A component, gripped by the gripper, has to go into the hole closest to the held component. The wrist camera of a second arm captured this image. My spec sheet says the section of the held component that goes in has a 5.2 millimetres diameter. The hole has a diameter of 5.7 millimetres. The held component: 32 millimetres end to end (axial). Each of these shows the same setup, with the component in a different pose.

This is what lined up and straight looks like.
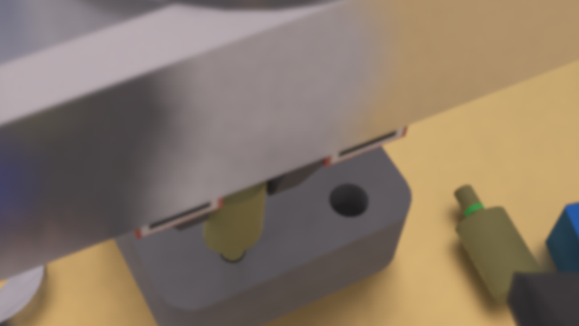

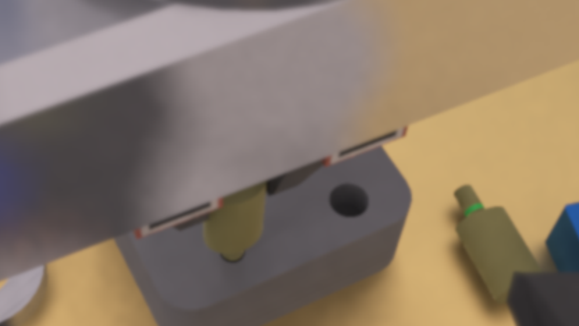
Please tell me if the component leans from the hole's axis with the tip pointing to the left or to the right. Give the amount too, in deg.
0°
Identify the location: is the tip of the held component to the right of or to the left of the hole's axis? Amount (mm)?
0.0 mm
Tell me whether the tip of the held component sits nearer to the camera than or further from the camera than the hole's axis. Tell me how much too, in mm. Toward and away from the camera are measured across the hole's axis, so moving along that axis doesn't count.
0.0 mm
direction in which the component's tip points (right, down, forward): [0.04, 0.52, 0.85]

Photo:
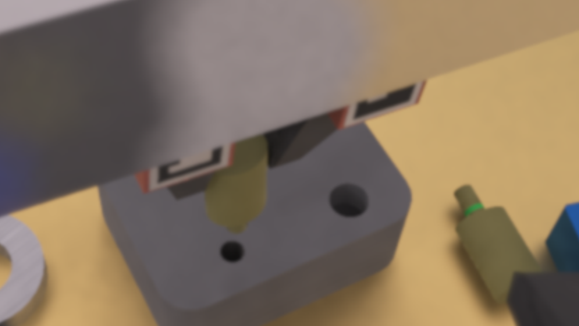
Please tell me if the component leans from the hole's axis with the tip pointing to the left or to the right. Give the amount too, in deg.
2° right
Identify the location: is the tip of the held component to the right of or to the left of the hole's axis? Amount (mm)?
0.7 mm right
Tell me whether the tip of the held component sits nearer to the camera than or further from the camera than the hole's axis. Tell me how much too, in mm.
3.2 mm further
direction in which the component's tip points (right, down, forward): [0.08, 0.50, 0.86]

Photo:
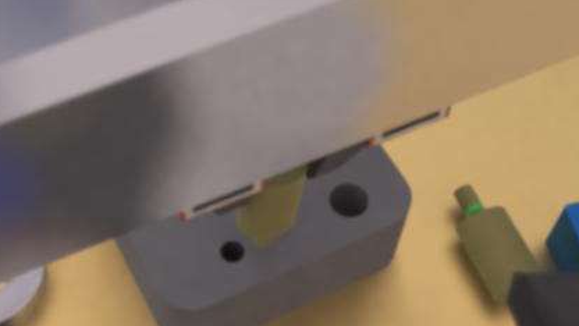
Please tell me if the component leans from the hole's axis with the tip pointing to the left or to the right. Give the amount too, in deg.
3° left
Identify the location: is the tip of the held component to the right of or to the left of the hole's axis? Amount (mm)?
6.9 mm right
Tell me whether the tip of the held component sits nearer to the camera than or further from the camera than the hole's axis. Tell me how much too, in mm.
3.4 mm further
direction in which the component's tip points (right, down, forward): [-0.01, 0.53, 0.85]

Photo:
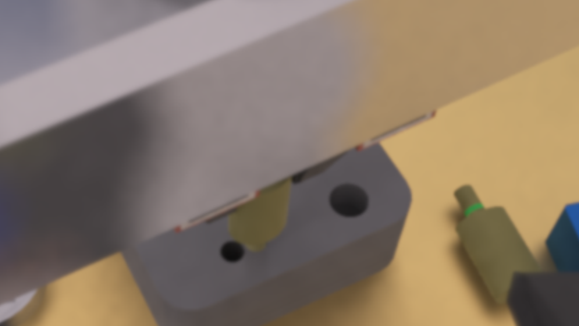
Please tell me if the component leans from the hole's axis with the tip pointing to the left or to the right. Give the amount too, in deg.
0°
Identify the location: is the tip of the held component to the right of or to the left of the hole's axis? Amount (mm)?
5.4 mm right
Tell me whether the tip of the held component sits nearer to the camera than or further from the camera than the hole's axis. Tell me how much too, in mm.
2.2 mm further
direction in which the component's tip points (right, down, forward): [0.04, 0.52, 0.85]

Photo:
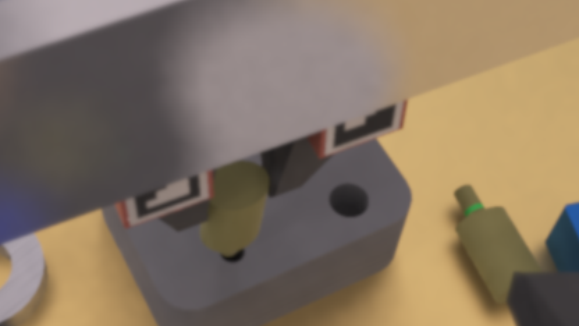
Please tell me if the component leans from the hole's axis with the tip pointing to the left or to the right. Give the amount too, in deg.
3° left
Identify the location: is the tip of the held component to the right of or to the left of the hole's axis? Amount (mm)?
1.2 mm left
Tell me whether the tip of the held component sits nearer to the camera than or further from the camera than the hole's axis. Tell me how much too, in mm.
0.3 mm nearer
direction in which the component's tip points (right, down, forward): [-0.01, 0.45, 0.89]

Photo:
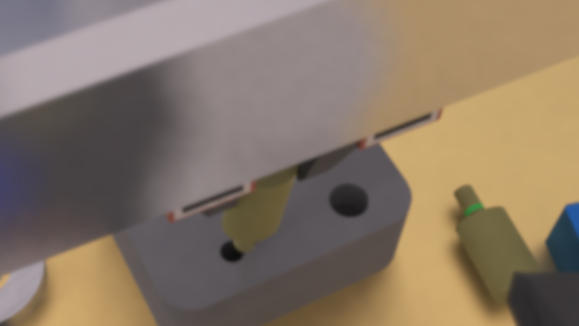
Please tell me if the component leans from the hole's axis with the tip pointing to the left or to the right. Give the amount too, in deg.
7° left
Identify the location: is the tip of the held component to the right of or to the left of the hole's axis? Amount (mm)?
2.8 mm right
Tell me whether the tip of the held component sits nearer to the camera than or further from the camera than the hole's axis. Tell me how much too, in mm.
1.5 mm further
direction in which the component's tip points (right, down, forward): [-0.08, 0.56, 0.83]
